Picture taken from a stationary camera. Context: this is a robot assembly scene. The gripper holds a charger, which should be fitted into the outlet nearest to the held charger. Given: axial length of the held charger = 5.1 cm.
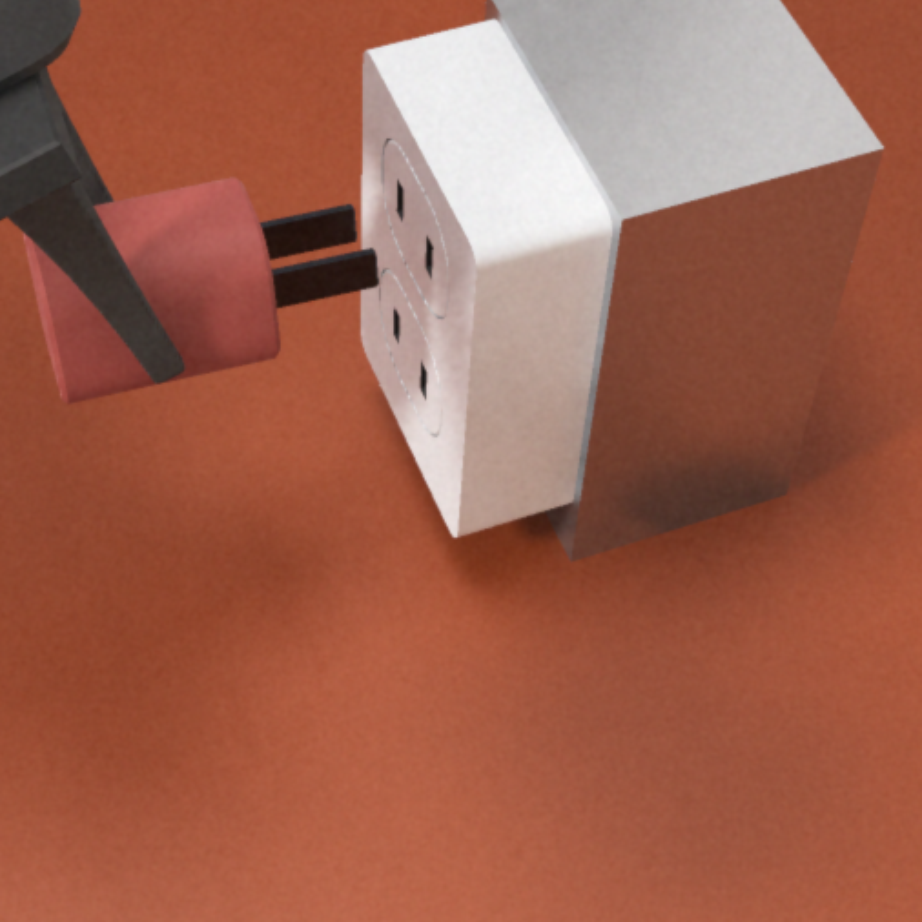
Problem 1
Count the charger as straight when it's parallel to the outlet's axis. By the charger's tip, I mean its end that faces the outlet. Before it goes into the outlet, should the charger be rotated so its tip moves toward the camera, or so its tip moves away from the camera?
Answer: It should be rotated so its tip moves away from the camera.
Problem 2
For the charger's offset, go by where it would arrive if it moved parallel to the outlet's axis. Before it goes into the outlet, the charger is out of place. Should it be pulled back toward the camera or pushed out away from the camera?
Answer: Pushed out
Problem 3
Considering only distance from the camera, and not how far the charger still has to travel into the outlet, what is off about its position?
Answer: It is too close to the camera
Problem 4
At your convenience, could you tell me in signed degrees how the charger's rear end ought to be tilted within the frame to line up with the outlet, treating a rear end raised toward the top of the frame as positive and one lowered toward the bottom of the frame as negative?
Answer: -3°
